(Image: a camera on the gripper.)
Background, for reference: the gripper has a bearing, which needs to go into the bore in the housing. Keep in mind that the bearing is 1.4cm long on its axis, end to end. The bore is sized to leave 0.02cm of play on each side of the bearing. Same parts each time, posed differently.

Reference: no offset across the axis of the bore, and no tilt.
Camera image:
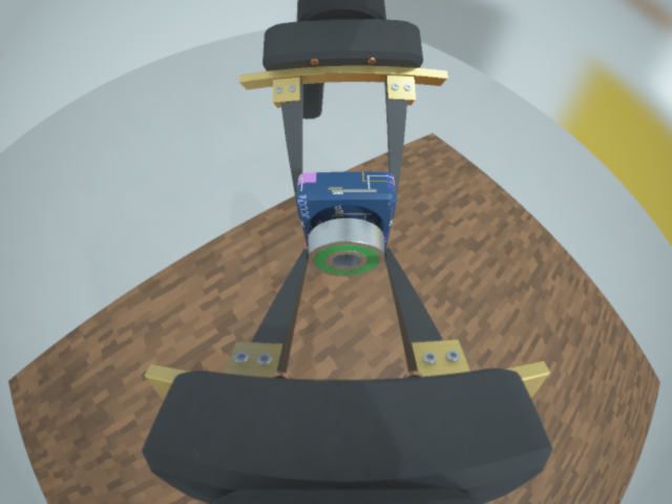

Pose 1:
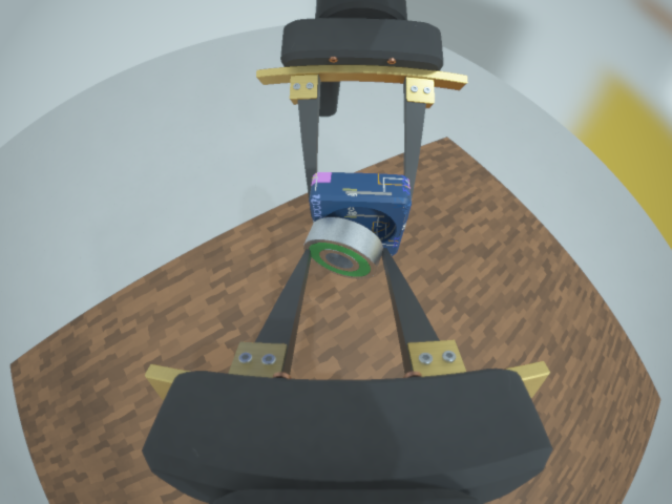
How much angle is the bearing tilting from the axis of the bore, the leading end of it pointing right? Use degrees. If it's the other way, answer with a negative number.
16
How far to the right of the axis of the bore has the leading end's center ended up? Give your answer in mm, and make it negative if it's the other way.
-6.4
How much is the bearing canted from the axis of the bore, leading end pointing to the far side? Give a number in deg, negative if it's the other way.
-1
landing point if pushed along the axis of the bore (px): [347, 230]

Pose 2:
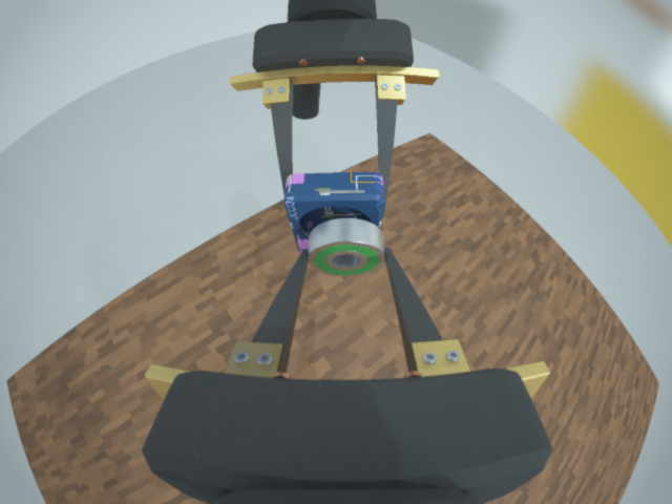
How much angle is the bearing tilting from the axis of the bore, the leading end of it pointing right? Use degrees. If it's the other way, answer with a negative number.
0
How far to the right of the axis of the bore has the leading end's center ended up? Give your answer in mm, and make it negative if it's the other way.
6.4
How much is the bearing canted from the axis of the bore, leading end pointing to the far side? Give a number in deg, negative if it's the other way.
0
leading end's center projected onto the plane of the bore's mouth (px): [346, 229]

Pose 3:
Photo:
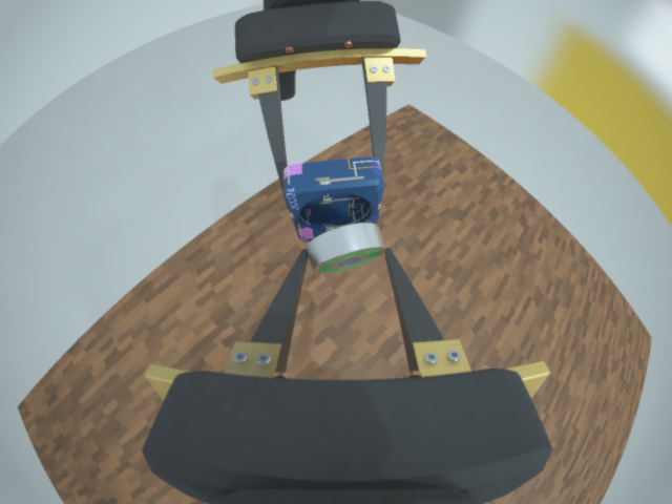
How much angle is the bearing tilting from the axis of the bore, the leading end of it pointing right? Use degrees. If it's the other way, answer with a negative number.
-9
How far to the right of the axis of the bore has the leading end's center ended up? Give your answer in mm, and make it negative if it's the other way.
2.4
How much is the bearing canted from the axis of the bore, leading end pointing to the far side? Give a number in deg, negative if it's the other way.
-9
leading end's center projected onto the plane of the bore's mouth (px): [339, 215]

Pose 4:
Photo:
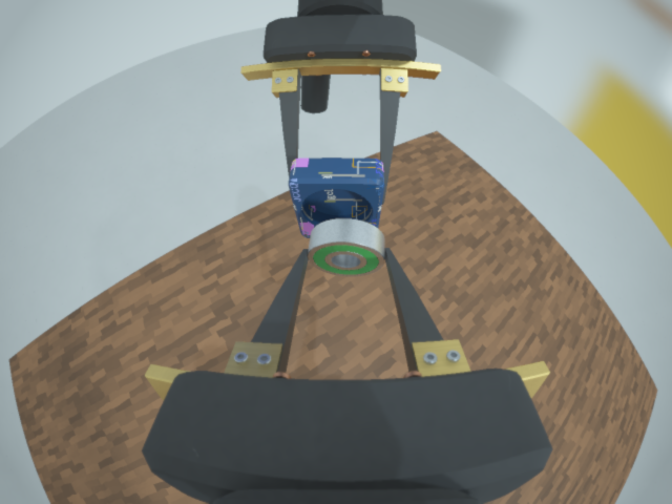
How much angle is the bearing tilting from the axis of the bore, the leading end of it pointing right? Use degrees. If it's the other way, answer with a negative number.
2
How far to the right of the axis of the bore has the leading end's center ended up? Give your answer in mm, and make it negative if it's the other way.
7.2
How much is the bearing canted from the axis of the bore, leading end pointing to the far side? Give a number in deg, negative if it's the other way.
-1
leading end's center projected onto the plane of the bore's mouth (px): [348, 212]
